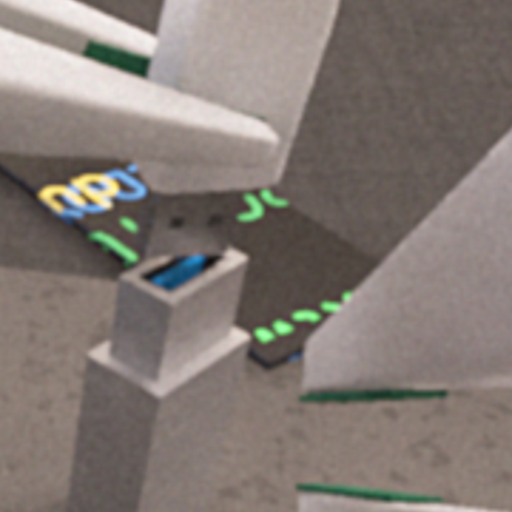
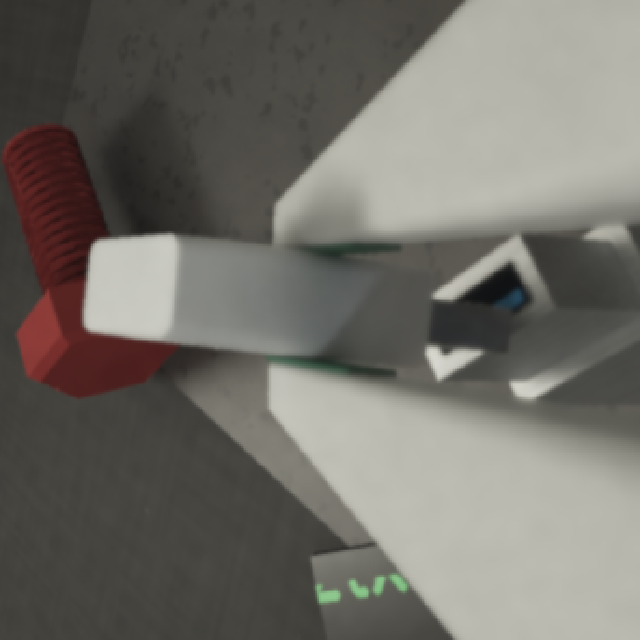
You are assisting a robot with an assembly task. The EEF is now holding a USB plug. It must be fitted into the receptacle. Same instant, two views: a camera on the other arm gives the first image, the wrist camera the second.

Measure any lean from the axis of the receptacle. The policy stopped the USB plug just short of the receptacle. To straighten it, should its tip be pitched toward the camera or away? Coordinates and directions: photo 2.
Its tip should be pitched away from the camera.
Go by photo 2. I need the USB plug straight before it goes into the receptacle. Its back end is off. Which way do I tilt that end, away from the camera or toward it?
Toward the camera.
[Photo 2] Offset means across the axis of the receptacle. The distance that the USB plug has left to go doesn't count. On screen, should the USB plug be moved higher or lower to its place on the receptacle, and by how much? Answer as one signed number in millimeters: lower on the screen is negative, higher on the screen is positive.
+2.0 mm
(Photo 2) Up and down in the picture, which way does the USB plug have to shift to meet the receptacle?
Up
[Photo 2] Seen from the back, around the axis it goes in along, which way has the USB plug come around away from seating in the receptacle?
Clockwise
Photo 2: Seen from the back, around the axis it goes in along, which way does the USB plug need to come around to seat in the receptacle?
Counterclockwise
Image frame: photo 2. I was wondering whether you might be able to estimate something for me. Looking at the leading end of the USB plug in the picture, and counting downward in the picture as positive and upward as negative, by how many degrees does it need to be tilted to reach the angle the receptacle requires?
-4°
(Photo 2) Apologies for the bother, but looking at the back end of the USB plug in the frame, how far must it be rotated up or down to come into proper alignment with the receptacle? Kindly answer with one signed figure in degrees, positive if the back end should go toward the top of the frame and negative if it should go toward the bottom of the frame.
-4°
